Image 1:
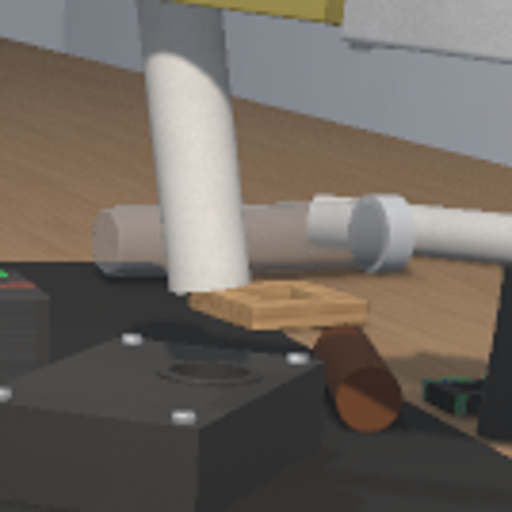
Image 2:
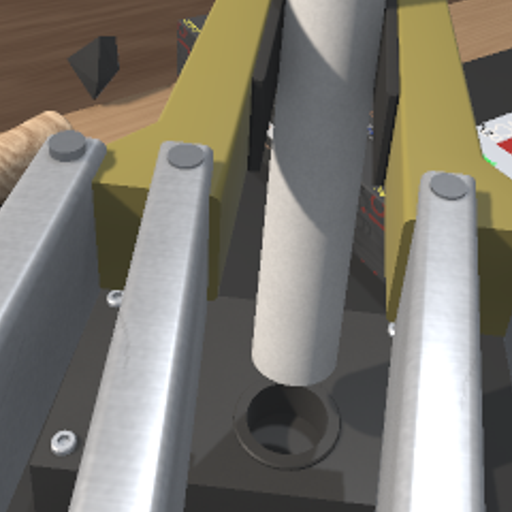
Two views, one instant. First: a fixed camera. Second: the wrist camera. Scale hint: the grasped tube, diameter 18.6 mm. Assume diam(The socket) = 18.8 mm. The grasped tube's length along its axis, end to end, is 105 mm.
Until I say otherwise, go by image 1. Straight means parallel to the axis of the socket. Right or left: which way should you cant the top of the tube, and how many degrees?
Right, 8.8 degrees
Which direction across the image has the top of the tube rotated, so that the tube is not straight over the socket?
Left
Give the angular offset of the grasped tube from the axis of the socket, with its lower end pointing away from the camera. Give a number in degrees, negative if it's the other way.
-3.6
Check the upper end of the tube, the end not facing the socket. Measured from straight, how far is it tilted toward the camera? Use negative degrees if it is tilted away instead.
-3.6°
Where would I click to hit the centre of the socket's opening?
(209, 370)
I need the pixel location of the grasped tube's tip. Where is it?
(209, 287)
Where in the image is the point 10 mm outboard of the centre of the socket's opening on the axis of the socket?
(211, 327)
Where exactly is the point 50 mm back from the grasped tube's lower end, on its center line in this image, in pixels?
(184, 59)
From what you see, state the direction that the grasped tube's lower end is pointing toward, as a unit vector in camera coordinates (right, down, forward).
[0.11, 0.95, 0.29]
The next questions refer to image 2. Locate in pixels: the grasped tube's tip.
(294, 355)
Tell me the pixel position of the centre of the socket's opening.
(287, 417)
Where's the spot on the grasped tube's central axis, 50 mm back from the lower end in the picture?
(318, 148)
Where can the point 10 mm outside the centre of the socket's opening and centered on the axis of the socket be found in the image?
(290, 387)
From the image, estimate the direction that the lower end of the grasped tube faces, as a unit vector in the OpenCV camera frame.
[-0.10, 0.94, 0.31]
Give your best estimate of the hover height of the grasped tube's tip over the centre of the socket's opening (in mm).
19.1 mm
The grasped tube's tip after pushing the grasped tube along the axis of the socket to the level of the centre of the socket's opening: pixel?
(287, 414)
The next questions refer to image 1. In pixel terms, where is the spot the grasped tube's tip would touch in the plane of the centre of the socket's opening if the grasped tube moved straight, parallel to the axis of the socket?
(206, 369)
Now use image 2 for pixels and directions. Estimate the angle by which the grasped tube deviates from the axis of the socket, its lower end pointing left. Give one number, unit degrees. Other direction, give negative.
0.2
